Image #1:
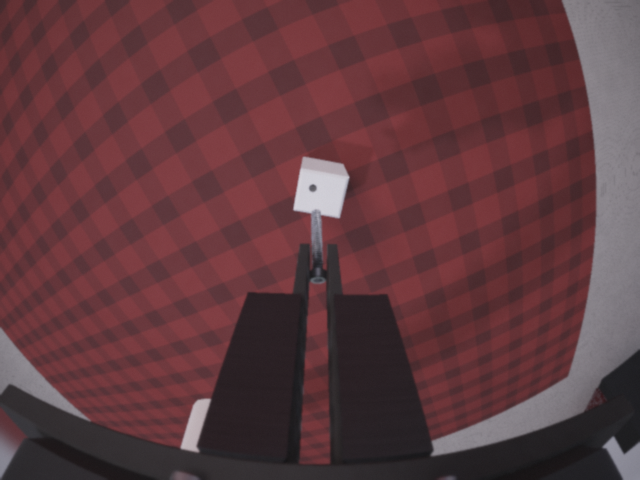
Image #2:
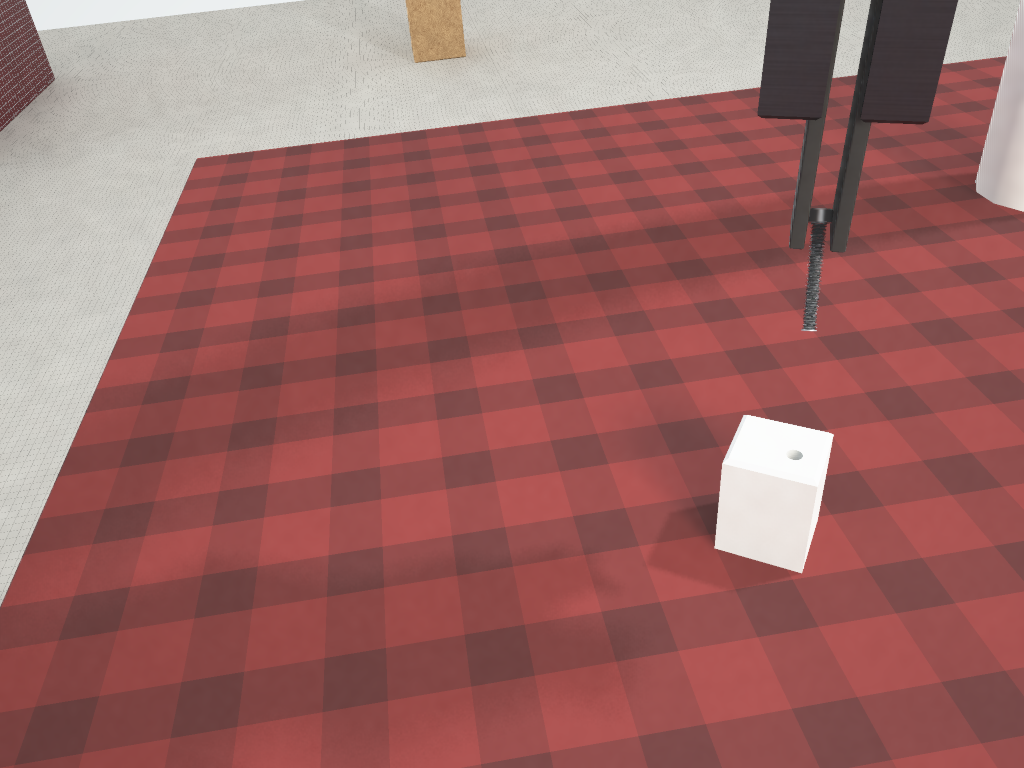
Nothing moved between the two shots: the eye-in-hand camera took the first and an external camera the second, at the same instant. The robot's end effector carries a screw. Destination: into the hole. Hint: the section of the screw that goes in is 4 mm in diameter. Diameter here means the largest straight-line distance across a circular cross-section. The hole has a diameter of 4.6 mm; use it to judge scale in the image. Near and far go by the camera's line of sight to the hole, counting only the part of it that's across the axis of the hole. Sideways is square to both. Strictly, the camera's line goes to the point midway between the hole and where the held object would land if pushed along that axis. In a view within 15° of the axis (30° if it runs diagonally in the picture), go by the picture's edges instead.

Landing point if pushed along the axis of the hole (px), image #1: (315, 183)
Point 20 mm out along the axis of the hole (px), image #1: (312, 199)
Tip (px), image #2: (808, 331)
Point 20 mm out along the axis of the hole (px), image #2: (803, 398)
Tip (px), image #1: (316, 211)

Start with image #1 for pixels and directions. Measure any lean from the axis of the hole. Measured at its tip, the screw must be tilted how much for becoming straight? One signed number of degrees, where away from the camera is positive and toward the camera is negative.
+31°
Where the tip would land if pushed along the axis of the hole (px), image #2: (789, 460)
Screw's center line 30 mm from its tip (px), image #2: (820, 210)
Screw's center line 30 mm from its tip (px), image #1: (318, 279)
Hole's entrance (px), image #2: (794, 454)
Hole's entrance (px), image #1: (312, 188)

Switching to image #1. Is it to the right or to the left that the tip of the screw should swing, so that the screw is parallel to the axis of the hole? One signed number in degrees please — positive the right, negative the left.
+1

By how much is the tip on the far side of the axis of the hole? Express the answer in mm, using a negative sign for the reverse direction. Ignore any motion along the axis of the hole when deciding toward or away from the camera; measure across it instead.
-2.6

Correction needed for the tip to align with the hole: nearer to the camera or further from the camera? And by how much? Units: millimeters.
Further, 2.6 mm
